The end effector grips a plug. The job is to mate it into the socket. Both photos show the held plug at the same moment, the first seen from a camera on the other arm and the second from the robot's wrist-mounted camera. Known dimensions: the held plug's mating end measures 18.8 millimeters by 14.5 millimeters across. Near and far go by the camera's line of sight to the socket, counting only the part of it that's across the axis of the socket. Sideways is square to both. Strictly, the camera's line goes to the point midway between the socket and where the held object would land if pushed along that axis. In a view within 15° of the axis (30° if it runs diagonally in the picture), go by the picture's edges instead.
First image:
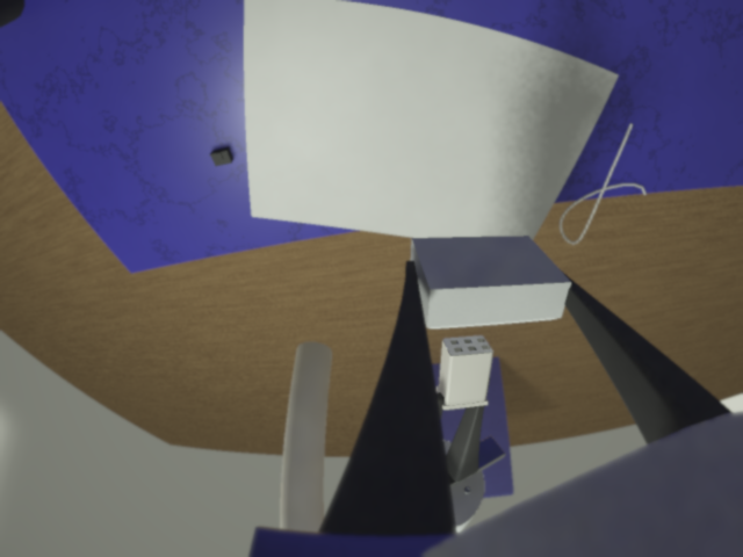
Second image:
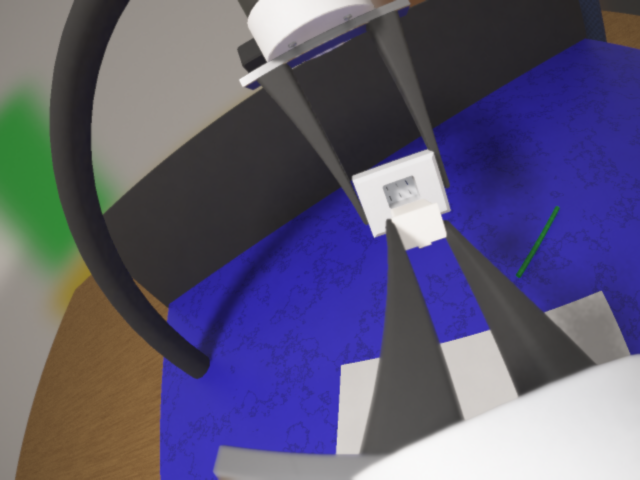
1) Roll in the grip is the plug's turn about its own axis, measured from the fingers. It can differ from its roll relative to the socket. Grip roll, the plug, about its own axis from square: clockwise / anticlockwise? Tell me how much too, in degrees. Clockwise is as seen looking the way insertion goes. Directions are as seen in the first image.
21° anticlockwise

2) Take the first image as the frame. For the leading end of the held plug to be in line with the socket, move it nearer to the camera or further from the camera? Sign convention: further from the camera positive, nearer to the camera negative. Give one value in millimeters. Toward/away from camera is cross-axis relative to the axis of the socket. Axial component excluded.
-6.3

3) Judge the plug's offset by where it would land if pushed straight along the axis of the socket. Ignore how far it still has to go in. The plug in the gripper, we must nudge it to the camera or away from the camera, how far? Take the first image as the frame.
To the camera, 6.3 mm.

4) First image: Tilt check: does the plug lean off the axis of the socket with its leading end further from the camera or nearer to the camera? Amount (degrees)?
9° further

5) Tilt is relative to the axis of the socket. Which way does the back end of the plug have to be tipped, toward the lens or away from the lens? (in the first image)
Away from the lens

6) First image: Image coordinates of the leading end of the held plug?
[467, 345]

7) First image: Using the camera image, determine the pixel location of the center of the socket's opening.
[482, 302]

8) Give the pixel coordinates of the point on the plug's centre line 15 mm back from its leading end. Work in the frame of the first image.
[464, 374]

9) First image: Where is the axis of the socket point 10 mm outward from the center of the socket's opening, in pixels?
[478, 324]

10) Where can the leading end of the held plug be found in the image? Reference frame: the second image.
[412, 217]

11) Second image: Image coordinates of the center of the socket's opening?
[401, 192]

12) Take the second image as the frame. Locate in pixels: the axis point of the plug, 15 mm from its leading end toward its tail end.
[415, 222]

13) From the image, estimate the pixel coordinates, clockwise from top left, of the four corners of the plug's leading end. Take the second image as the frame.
[390, 209], [425, 197], [433, 225], [398, 236]

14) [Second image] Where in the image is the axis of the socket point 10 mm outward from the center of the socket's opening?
[404, 196]

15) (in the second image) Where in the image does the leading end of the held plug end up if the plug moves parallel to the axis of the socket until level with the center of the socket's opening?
[404, 203]

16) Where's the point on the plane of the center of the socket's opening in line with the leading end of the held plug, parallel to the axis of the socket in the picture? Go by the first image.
[476, 292]

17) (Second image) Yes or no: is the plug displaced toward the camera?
No

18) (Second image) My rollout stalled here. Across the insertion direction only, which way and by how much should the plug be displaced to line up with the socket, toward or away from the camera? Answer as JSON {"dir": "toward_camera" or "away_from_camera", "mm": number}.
{"dir": "toward_camera", "mm": 6.7}
